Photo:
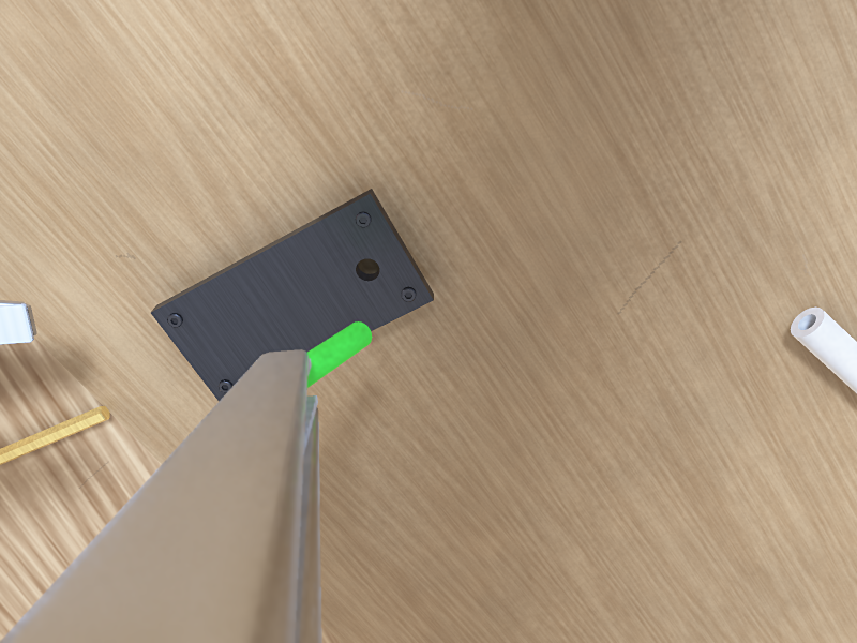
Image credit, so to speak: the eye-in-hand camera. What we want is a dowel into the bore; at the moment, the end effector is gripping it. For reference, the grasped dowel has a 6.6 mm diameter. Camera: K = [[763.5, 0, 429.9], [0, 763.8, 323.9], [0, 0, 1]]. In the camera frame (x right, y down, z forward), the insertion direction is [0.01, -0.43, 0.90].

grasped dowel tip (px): (360, 334)
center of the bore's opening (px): (367, 269)
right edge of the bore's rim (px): (379, 272)
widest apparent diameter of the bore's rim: 24 px
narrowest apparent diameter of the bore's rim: 22 px
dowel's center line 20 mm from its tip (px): (316, 364)
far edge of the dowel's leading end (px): (357, 345)
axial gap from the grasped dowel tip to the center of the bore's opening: 40.7 mm
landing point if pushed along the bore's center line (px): (372, 273)
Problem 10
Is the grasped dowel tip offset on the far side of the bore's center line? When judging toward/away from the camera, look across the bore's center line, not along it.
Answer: yes
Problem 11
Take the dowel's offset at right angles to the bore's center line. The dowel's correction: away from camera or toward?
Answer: Toward the camera.
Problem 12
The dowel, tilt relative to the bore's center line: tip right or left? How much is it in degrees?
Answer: right, 25°
